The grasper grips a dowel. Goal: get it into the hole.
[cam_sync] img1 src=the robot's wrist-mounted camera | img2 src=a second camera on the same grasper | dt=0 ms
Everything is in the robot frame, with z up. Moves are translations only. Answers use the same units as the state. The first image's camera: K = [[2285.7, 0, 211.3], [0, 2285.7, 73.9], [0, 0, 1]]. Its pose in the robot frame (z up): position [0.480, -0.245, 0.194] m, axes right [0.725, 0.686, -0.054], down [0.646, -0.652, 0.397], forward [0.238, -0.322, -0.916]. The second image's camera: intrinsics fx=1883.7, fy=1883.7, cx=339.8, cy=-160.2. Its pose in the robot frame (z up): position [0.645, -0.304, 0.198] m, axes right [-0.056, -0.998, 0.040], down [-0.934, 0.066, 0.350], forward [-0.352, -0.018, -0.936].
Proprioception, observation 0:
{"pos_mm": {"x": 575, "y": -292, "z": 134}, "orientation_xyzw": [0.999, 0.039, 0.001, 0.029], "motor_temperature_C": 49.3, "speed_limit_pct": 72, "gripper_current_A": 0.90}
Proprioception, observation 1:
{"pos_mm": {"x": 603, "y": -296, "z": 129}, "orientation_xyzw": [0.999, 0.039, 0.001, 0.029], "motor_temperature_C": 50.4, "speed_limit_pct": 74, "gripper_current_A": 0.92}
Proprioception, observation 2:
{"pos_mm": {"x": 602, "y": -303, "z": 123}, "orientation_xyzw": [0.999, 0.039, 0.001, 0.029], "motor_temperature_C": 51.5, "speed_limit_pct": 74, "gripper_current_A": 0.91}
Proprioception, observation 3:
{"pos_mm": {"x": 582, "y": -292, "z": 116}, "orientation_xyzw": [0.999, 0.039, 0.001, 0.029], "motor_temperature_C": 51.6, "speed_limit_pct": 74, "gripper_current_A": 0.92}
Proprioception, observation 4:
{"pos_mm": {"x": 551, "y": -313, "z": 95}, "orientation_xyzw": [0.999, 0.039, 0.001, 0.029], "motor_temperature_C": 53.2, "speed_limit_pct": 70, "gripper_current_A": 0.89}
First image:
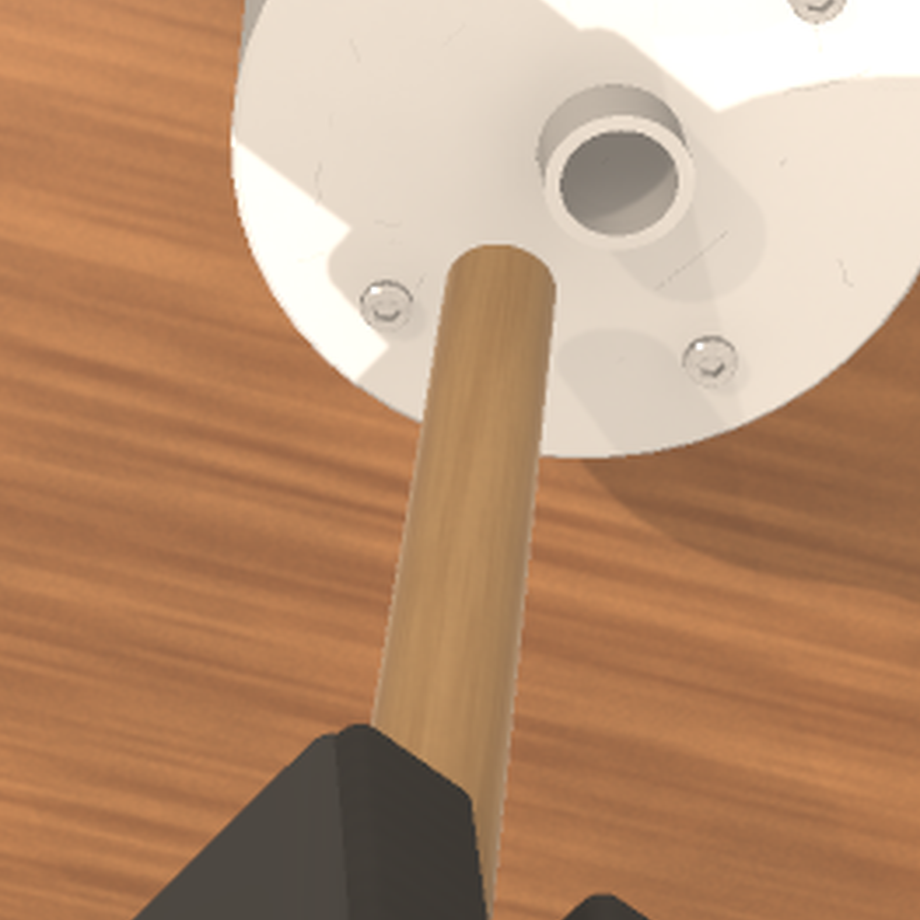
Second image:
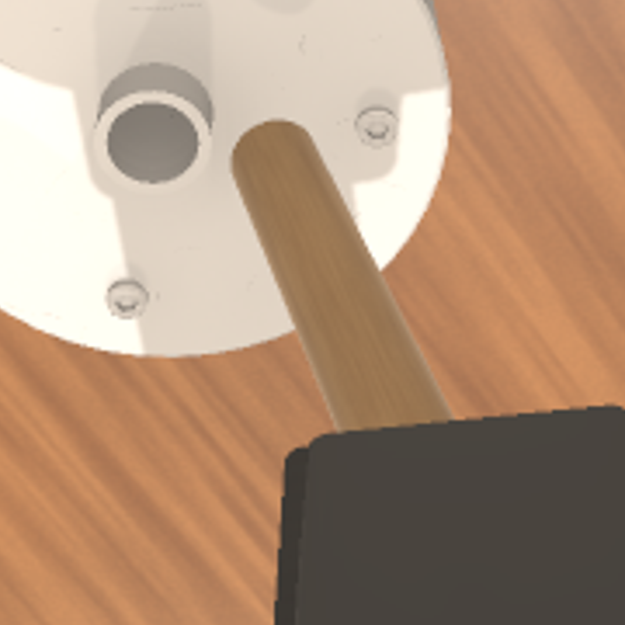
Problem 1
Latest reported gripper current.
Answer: 0.89 A

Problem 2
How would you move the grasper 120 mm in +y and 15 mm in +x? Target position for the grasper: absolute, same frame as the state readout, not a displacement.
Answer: {"x": 566, "y": -193, "z": 95}
